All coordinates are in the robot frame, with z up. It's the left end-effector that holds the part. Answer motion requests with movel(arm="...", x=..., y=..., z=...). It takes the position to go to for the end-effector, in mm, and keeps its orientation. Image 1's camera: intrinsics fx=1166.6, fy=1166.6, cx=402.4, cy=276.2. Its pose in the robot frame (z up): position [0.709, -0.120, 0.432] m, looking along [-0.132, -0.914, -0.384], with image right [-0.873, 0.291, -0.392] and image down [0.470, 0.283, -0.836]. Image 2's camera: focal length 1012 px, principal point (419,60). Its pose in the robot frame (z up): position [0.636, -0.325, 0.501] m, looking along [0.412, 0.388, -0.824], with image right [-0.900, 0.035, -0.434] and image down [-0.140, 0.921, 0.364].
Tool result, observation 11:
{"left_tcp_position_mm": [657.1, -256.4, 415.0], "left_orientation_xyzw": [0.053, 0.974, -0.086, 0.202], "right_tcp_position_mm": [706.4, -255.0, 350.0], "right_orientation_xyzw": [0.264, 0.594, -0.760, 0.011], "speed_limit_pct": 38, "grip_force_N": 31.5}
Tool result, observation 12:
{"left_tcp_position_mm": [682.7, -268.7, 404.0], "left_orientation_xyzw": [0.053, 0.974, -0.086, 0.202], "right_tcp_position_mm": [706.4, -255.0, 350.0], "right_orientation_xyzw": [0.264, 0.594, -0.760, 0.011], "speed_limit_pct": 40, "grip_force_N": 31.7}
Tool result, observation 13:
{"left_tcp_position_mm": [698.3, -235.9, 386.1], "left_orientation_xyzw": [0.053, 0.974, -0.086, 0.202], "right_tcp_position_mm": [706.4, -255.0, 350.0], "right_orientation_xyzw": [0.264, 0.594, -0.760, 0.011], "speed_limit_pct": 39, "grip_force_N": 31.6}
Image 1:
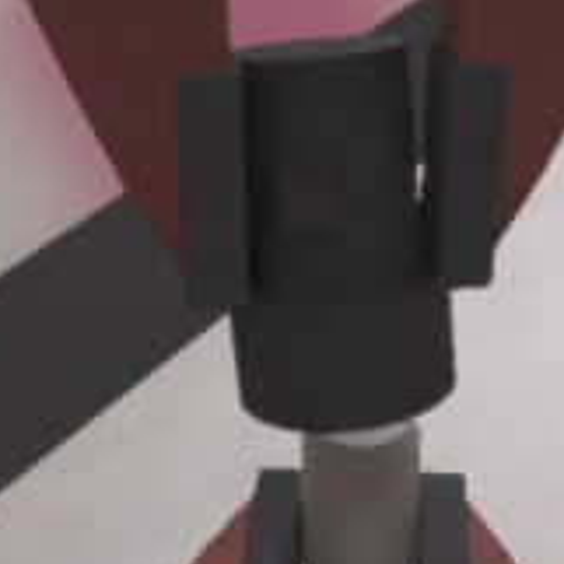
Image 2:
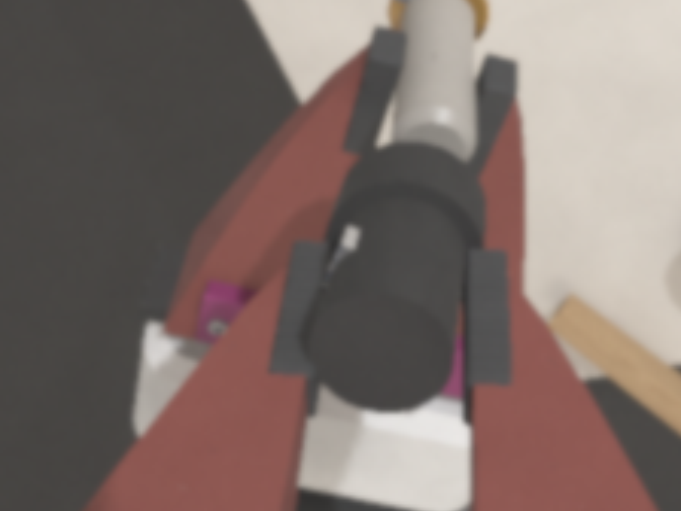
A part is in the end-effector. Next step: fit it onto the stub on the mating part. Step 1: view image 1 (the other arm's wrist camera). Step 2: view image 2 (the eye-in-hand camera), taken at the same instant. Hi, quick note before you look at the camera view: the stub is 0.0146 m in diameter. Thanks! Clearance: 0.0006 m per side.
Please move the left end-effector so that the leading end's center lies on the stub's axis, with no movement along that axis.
movel(arm="left", x=694.9, y=-241.2, z=385.8)
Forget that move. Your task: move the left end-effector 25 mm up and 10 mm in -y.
movel(arm="left", x=698.3, y=-245.9, z=411.1)
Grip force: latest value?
31.6 N
